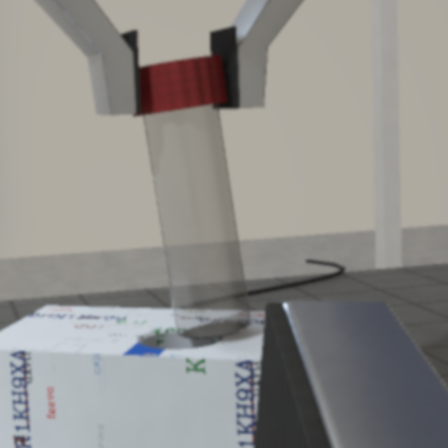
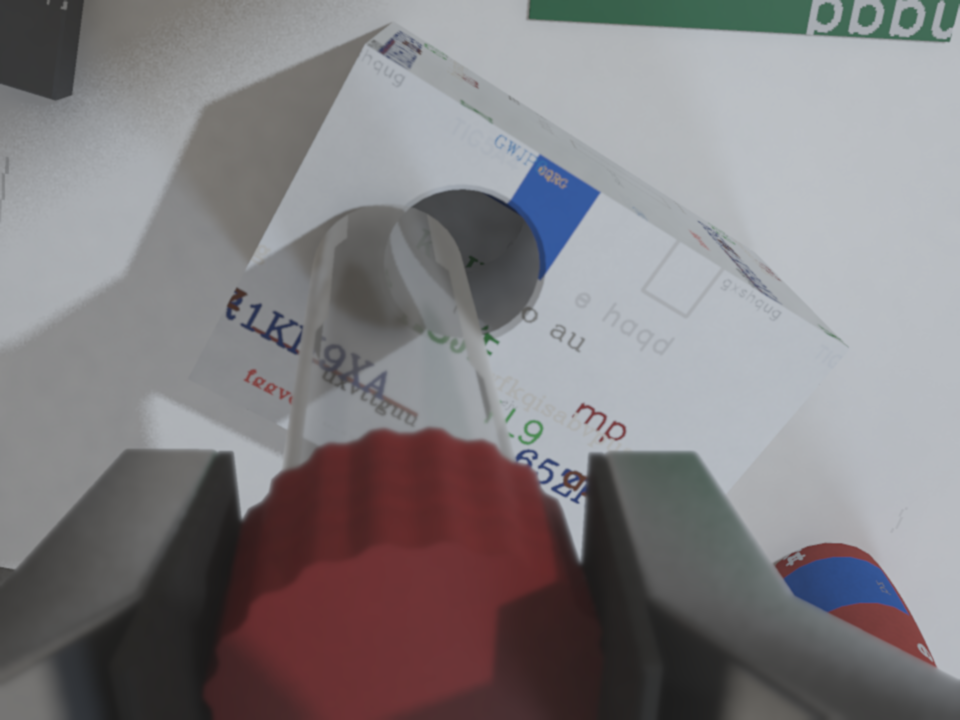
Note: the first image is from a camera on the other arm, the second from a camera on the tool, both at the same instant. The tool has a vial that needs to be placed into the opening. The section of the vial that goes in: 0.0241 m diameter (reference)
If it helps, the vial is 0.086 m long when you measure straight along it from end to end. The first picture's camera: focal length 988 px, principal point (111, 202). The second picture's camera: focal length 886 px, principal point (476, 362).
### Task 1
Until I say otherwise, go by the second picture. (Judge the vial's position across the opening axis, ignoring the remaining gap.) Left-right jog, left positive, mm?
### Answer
-11 mm
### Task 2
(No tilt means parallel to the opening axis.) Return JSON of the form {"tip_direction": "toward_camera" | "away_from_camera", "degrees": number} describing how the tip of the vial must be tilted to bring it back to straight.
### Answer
{"tip_direction": "away_from_camera", "degrees": 2}
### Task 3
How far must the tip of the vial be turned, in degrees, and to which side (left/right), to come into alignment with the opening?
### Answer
6 degrees, right
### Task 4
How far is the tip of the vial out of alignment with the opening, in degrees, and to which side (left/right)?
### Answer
6 degrees, left
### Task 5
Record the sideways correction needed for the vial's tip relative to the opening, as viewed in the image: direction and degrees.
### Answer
Right, 6°
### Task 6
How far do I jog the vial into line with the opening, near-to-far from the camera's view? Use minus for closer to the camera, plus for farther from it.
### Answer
-2 mm
